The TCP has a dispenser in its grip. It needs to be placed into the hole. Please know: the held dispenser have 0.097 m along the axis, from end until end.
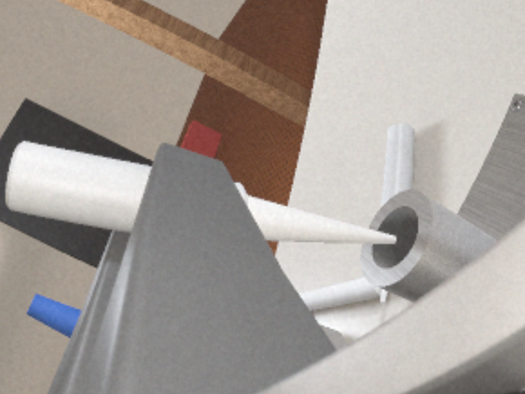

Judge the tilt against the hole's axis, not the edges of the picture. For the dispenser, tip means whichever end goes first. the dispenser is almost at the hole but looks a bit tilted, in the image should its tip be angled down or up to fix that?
its tip should be angled down.
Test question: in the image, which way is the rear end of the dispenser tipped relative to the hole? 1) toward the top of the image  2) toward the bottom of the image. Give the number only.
2
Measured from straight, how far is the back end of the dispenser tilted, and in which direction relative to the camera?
3°, toward the camera
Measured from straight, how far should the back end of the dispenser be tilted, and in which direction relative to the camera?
3°, away from the camera
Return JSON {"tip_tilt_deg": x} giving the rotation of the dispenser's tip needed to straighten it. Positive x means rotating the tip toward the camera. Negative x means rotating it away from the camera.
{"tip_tilt_deg": 3}
